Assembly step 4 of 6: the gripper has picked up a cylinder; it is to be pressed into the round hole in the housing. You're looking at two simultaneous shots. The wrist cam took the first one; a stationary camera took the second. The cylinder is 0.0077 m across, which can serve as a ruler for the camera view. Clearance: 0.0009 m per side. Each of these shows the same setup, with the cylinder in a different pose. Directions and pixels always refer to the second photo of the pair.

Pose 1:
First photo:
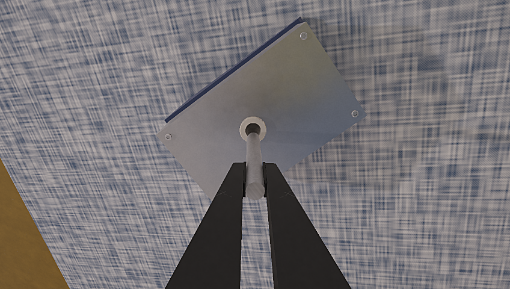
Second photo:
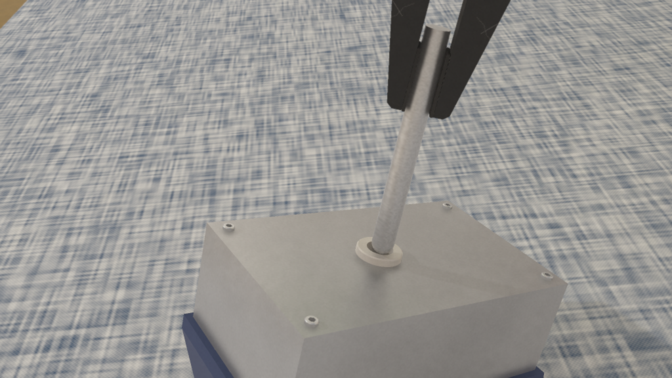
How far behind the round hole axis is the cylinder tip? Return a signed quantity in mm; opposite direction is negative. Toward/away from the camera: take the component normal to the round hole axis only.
-4.0
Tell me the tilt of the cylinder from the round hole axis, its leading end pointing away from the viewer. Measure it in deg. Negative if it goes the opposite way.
1

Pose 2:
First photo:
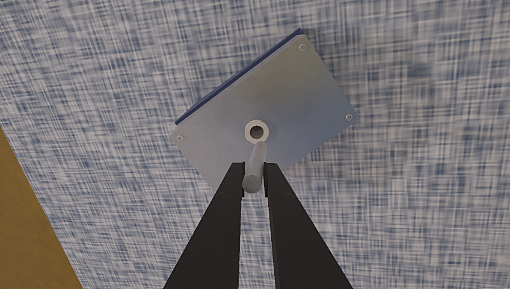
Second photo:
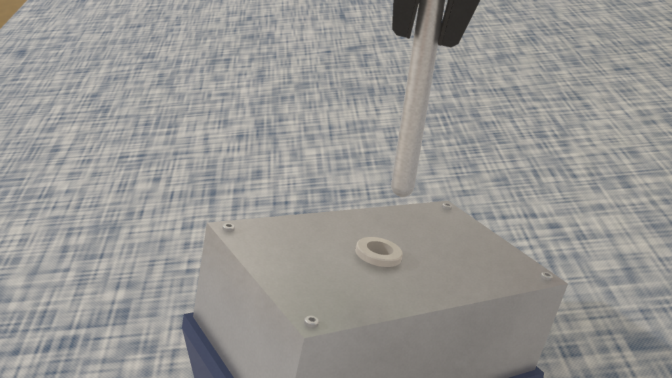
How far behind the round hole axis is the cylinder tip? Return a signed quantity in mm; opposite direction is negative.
-2.8
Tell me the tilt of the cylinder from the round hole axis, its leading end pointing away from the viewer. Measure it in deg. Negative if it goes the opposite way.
-5

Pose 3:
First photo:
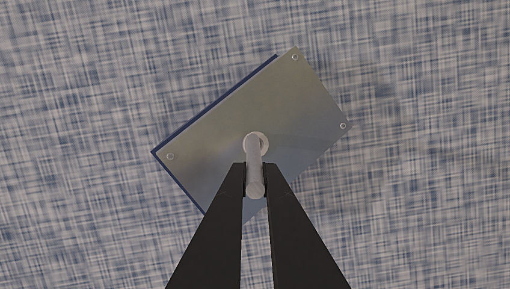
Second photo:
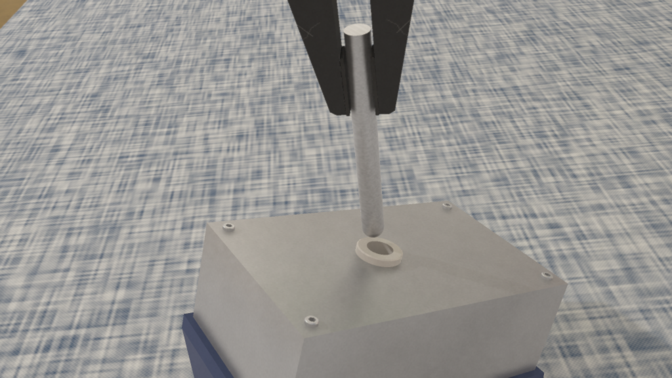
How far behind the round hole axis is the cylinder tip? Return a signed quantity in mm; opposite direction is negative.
3.7
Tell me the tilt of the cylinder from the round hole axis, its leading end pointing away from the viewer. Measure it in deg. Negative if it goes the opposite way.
17
